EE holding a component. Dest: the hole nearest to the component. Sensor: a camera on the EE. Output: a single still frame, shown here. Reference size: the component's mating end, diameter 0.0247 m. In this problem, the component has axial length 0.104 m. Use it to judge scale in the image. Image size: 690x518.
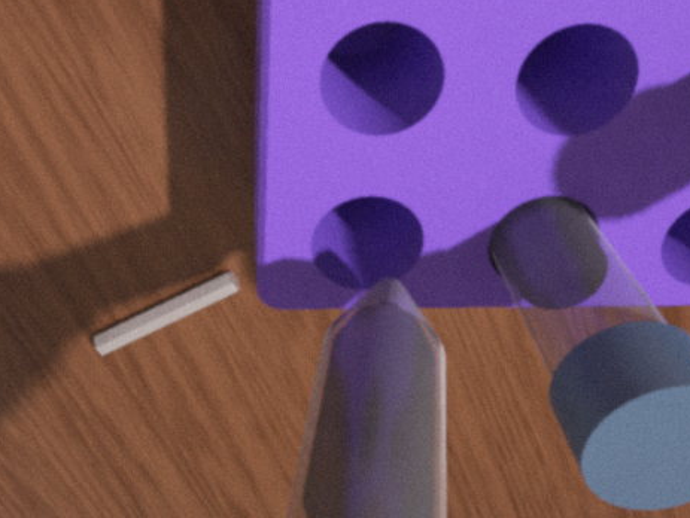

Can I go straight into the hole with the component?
No. Swing the component's rear end 13° to the right and 7° away from the viewer, pivoting on its tip. Shift the component 2 mm to the left and 7 mm toward the viewer. Then guide it straight in.
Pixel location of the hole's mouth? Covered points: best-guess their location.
[367, 244]
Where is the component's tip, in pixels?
[389, 289]
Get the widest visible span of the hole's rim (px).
114
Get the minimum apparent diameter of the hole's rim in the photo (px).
92
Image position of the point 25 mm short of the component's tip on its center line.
[381, 365]
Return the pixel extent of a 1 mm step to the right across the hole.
4.2
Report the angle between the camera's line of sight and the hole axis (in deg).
38
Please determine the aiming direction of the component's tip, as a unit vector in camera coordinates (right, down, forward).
[0.19, -0.35, 0.92]
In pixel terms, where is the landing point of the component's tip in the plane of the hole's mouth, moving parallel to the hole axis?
[383, 264]
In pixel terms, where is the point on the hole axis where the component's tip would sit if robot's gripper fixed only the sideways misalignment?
[373, 268]
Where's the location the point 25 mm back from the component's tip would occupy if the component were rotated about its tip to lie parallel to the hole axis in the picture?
[412, 372]
